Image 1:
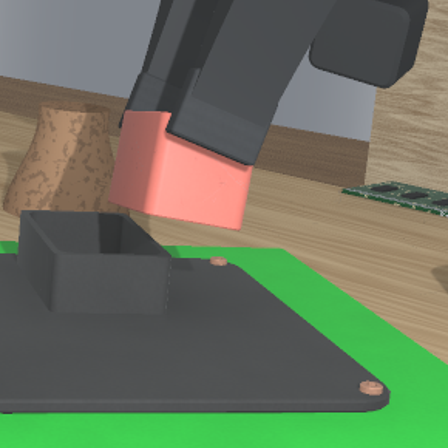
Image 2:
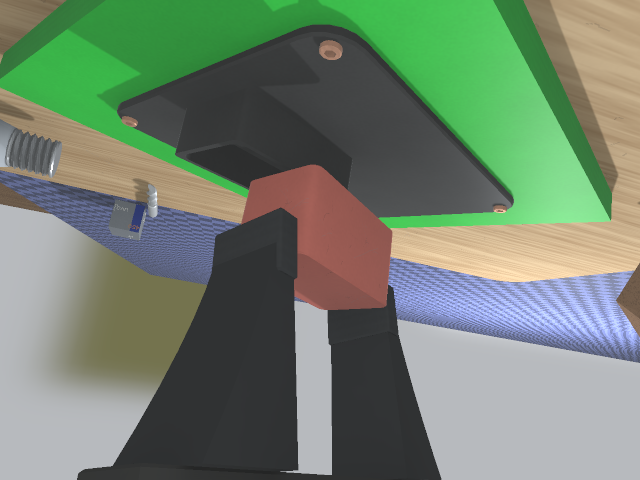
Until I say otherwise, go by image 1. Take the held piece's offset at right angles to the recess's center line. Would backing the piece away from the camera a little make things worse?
No
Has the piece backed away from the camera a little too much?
No
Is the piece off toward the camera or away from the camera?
toward the camera
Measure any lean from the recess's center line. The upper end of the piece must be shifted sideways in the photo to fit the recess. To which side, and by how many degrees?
Left, 5°
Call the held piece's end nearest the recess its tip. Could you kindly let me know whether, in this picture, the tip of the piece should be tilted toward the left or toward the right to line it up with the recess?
The tip should be tilted toward the right.
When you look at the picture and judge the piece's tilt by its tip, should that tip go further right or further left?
The tip should go further right.
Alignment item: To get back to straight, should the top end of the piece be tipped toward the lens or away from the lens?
The top end should be tipped 10° toward the lens.
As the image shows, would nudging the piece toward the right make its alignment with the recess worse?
Yes
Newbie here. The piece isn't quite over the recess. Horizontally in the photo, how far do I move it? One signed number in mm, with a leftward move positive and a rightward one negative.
+18.5 mm
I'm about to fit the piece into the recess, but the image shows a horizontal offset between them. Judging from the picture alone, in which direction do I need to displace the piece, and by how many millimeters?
Left, 18.5 mm.
